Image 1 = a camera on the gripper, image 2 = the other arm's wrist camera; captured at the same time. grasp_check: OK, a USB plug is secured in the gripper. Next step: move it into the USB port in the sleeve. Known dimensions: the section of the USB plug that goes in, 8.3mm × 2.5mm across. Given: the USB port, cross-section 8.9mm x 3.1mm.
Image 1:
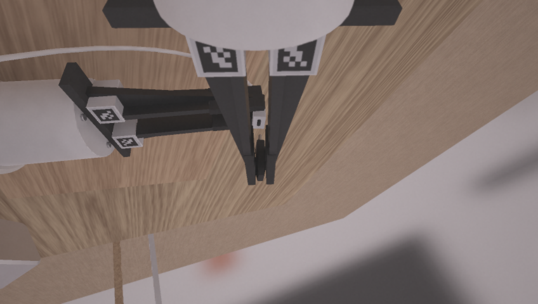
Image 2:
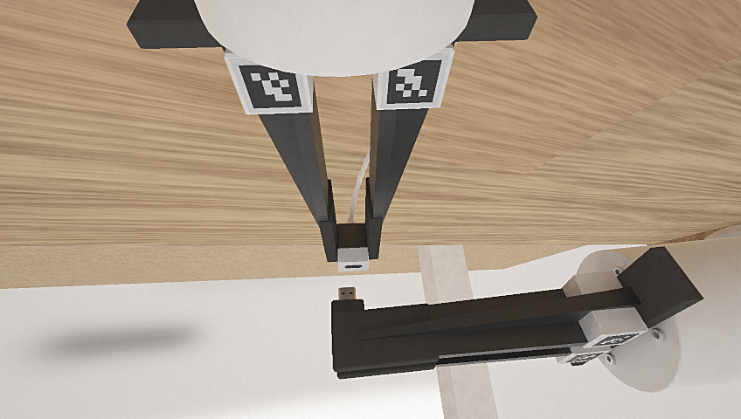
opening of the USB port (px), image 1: (258, 122)
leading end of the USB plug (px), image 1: (259, 137)
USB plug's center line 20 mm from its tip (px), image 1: (260, 159)
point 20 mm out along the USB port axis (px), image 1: (259, 143)
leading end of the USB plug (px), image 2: (346, 288)
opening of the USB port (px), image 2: (353, 266)
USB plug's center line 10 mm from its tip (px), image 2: (347, 308)
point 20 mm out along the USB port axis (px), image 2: (355, 304)
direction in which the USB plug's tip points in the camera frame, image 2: [-0.09, -0.78, 0.62]
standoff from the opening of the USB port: 11 mm
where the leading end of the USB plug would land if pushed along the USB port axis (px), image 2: (345, 267)
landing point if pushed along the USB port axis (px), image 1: (259, 125)

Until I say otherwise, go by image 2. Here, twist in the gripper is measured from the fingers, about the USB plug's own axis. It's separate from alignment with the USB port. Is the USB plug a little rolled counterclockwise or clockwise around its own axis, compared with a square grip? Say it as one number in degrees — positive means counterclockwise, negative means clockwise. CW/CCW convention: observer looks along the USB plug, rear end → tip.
-7

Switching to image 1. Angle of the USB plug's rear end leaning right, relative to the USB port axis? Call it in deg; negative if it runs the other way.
0
